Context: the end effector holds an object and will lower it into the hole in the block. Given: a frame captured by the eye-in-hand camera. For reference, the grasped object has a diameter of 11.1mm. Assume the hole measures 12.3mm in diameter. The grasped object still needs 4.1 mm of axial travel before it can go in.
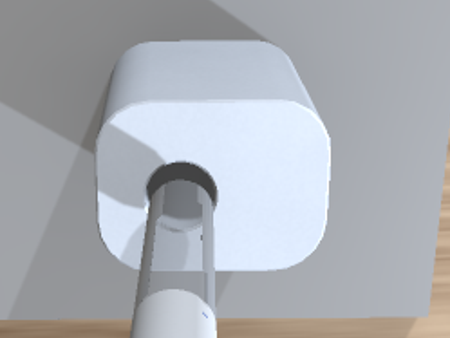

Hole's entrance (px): [180, 196]
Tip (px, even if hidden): [180, 209]
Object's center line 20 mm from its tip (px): [178, 250]
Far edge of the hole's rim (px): [181, 230]
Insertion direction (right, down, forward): [0.02, -0.45, 0.89]
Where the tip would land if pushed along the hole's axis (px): [180, 202]
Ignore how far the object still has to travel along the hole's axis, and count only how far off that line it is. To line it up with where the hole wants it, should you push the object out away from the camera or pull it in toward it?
Pull in
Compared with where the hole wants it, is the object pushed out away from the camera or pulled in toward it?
Pushed out
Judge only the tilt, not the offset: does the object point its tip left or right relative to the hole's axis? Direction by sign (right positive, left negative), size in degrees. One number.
1.7
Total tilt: 1.7 deg
